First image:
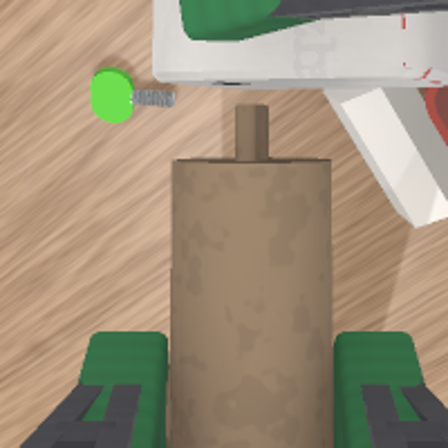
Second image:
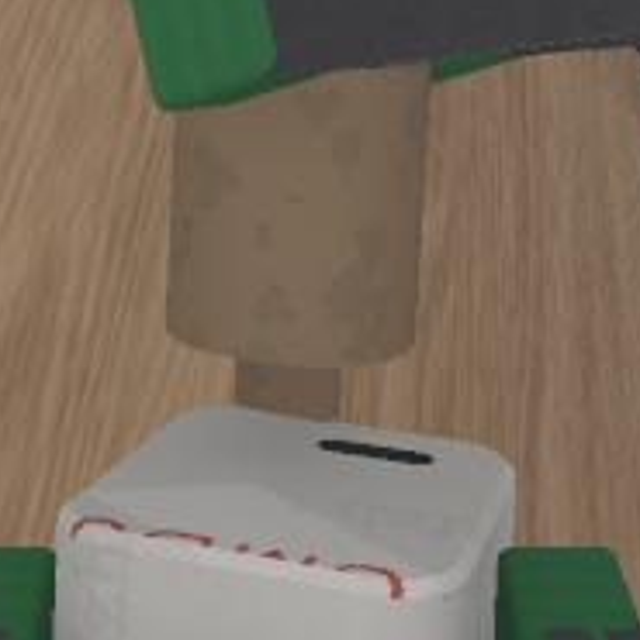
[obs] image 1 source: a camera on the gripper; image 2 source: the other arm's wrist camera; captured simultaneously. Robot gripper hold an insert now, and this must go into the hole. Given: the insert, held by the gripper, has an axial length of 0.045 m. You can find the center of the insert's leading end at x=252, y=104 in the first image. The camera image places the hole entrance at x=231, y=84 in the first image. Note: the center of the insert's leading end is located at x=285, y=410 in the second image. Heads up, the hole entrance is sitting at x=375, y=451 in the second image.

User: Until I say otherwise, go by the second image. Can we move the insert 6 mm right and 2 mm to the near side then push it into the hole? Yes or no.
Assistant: No. Twist the insert 7 deg counterclockwise, as seen from its back end. Then make that move, and push it straight in.

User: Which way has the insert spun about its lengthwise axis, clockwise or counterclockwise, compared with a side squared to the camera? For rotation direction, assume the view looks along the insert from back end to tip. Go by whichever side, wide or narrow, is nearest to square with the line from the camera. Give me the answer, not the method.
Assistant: Clockwise
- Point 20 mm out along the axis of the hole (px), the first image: x=231, y=297
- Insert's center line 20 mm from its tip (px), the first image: x=252, y=305
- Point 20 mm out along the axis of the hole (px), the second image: x=391, y=165
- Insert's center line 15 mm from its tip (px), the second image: x=296, y=200
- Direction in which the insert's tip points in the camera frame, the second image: [-0.05, 1.00, 0.08]
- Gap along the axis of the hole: 2 mm
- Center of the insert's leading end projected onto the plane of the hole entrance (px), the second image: x=284, y=436
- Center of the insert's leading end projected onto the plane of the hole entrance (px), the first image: x=252, y=86
